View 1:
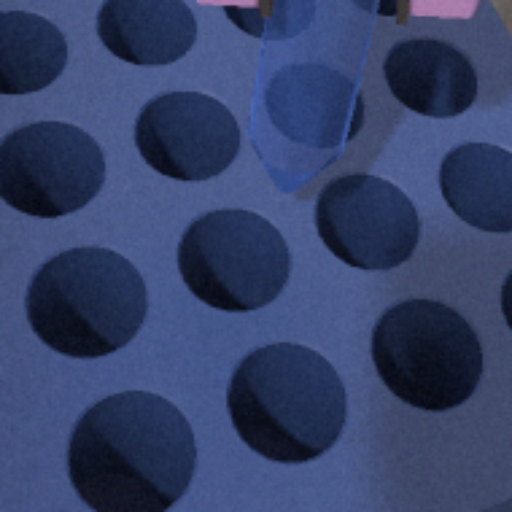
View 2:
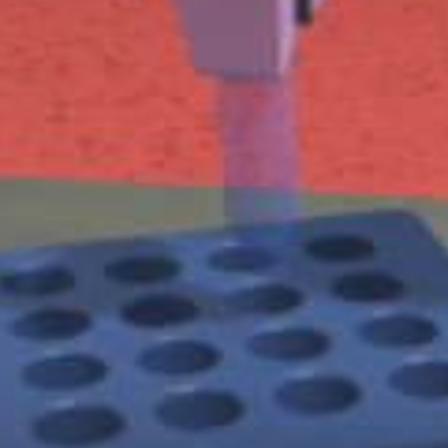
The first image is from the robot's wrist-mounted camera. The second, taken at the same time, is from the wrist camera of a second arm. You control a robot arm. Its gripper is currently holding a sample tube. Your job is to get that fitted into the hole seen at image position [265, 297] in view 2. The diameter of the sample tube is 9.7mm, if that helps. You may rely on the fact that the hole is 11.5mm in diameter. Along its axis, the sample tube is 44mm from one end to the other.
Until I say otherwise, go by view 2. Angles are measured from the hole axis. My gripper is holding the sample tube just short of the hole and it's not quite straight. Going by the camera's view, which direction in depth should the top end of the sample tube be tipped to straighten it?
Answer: Away from the camera

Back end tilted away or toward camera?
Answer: toward

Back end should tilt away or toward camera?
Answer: away

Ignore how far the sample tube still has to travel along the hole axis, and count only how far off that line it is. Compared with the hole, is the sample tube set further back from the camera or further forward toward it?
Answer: Further forward

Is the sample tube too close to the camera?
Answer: Yes.

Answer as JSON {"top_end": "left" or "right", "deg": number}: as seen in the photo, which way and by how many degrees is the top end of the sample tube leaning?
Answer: {"top_end": "left", "deg": 3}

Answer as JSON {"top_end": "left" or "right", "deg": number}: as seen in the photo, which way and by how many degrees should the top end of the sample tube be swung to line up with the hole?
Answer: {"top_end": "right", "deg": 3}
